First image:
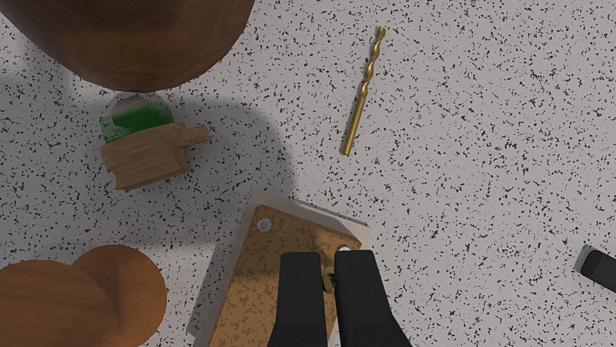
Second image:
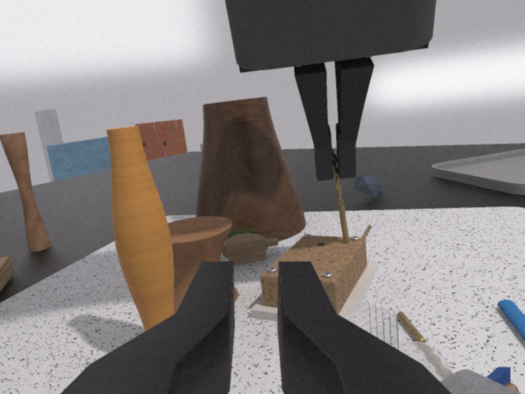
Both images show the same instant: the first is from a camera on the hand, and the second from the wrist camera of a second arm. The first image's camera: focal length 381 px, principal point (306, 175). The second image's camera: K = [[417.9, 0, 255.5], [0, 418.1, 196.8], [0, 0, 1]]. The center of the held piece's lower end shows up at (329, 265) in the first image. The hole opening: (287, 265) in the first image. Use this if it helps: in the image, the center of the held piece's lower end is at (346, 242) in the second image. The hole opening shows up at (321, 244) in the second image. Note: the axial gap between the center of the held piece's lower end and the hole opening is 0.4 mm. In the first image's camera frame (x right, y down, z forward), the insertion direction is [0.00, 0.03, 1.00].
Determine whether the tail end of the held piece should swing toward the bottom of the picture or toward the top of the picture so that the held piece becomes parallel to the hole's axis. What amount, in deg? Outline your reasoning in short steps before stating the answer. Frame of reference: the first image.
Leading end at (329, 265)
50 mm back along its center line: (328, 280)
If it were straight, that would be at (342, 306)
The difference has a component of 25.4 px toward the top of the picture
At about 3.96 px/mm, that's 25.4 / 3.96 = 6.4 mm
Its tail end leans asin(6.4 / 50) = 7° that way, so its leading end points toward the bottom of the picture
Final answer: down, 7 deg
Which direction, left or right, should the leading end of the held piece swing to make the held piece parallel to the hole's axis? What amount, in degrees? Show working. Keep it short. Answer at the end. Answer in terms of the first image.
Leading end at (329, 265)
50 mm back along its center line: (328, 280)
If it were straight, that would be at (342, 306)
The difference has a component of 13.2 px left
At about 3.92 px/mm, that's 13.2 / 3.92 = 3.4 mm
Its tail end leans asin(3.4 / 50) = 4° that way, so its leading end points right
Final answer: left, 4 deg
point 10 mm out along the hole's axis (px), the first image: (286, 271)
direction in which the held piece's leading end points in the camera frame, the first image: [0.06, 0.16, 0.99]
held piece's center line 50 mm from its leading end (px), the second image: (335, 165)
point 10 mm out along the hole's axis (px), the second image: (320, 229)
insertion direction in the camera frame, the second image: [0.12, 0.97, 0.22]
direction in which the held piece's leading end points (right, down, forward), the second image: [0.17, 0.98, 0.08]
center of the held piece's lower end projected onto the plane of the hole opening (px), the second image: (346, 242)
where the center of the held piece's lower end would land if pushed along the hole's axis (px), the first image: (329, 265)
